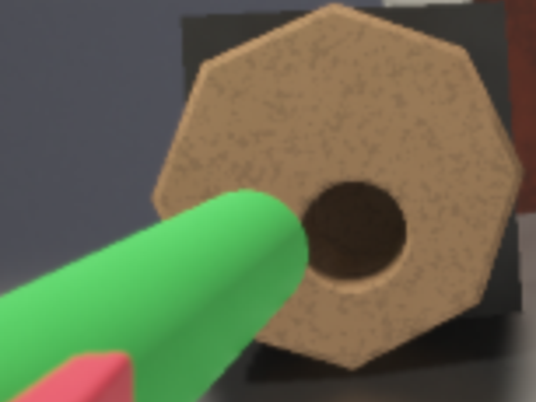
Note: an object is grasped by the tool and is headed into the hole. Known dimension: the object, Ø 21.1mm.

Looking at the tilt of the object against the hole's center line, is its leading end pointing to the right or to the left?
right
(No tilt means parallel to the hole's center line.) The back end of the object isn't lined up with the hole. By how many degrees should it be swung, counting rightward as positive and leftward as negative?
+5°
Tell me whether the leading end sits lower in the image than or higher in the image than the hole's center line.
higher
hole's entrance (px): (353, 235)
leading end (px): (244, 254)
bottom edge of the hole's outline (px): (352, 288)
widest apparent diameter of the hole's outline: 109 px
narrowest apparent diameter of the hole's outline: 105 px
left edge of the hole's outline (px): (298, 236)
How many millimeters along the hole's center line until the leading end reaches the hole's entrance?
Can't tell exactly from nearly end-on: probably 25 to 44 mm. A look from the side would settle it.
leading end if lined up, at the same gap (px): (341, 264)
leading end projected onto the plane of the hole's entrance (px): (271, 225)
